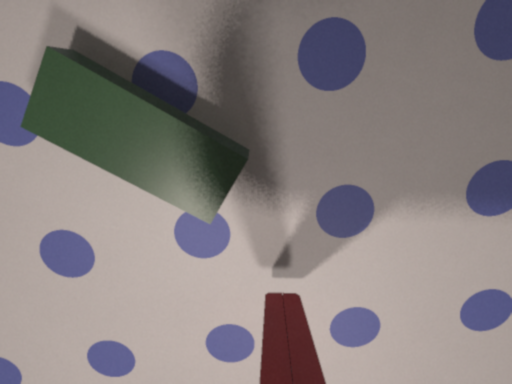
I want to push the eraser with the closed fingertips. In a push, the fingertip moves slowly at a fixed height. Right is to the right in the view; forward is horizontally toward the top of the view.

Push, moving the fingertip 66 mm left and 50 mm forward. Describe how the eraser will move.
It slides along with almost no turn.
